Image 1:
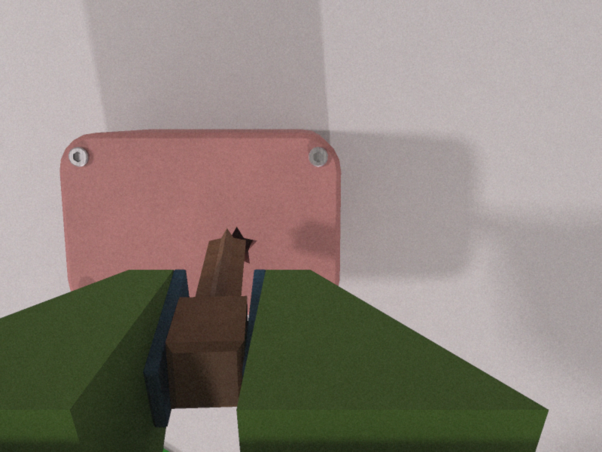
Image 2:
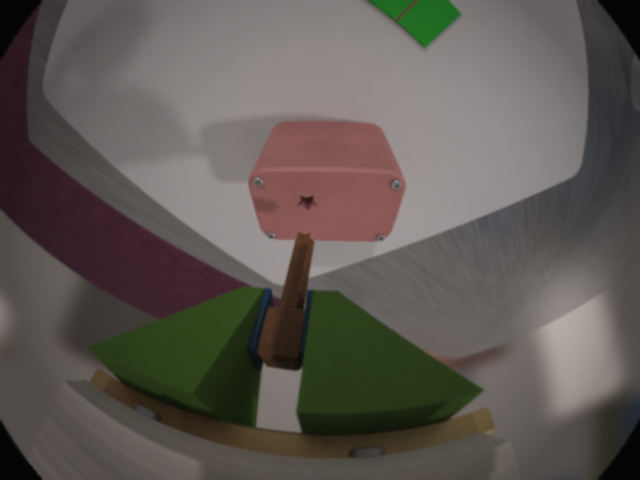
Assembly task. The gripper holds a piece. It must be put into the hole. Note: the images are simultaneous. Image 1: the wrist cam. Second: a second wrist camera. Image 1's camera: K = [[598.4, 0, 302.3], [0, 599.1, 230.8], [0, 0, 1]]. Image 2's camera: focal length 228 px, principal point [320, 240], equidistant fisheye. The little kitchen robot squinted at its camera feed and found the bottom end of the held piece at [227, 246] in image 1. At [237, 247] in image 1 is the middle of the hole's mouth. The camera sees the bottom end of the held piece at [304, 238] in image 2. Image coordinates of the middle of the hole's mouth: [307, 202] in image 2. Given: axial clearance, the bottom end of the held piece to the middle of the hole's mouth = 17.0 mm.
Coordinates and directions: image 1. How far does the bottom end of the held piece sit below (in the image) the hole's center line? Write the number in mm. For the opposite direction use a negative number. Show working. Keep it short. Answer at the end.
Tip at [227, 246], hole at [237, 247]
Gap along the axis ≈ 17.0 mm
Pushed straight in, it lands at [236, 231]
Its miss has a component of 15.7 px up in the image
Scale that way ≈ 4.09 px/mm
Offset = 15.7 / 4.09 = 3.8 mm
=> -3.8
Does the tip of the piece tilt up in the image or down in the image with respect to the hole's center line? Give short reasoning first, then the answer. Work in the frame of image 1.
Tip at [227, 246]
30 mm back along its center line: [217, 311]
If it were straight, that would be at [204, 284]
The difference has a component of 28.0 px down in the image
At about 5.9 px/mm, that's 28.0 / 5.9 = 4.7 mm
Its tail end leans asin(4.7 / 30) = 9° that way, so its tip points up in the image
=> up
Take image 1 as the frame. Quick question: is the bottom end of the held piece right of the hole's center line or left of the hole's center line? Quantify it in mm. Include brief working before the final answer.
Tip at [227, 246], hole at [237, 247]
Gap along the axis ≈ 17.0 mm
Pushed straight in, it lands at [236, 231]
Its miss has a component of 0.3 px left
Scale that way ≈ 4.17 px/mm
Offset = 0.3 / 4.17 = 0.1 mm
=> left, 0.1 mm
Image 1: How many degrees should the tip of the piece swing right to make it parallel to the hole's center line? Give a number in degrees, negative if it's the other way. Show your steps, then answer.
Tip at [227, 246]
30 mm back along its center line: [217, 311]
If it were straight, that would be at [204, 284]
The difference has a component of 11.0 px right
At about 6.12 px/mm, that's 11.0 / 6.12 = 1.8 mm
Its tail end leans asin(1.8 / 30) = 3° that way, so its tip points left
=> 3
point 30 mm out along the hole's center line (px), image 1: [220, 279]
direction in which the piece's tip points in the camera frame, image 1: [-0.06, -0.34, 0.94]
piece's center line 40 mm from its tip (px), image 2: [285, 333]
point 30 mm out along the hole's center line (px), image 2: [301, 260]
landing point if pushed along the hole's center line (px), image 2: [307, 209]
